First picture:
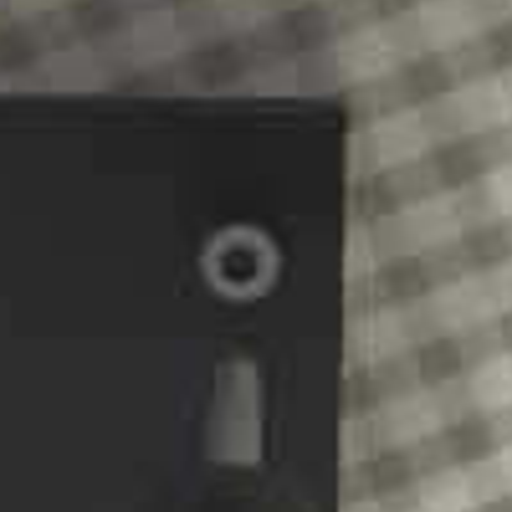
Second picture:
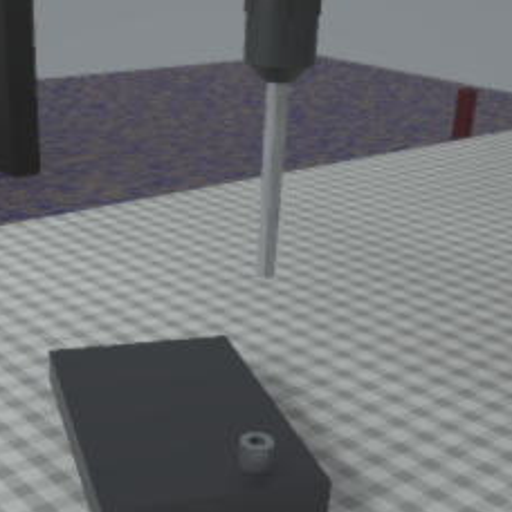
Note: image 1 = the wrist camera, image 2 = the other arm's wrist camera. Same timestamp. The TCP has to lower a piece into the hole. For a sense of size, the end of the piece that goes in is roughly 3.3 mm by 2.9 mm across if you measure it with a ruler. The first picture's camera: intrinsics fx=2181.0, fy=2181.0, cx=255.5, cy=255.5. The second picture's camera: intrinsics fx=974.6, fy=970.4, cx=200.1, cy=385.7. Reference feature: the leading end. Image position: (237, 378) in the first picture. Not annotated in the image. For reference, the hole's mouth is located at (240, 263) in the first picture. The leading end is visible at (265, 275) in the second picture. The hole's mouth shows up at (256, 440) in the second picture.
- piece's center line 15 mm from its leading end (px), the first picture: (234, 445)
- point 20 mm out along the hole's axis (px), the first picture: (238, 324)
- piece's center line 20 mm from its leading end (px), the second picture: (273, 159)
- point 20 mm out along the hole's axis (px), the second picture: (263, 343)
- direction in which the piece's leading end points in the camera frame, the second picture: [-0.03, 0.89, 0.46]
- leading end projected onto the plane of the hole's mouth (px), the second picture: (254, 441)
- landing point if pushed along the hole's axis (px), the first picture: (240, 268)

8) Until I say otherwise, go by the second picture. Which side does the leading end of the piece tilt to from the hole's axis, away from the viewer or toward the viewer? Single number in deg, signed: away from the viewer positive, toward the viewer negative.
0.0

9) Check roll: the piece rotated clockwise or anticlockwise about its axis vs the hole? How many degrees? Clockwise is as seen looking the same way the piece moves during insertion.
Can't tell exactly from this view: probably between 4.0 deg clockwise and 26.0 deg anticlockwise. A closer look or another angle would help.
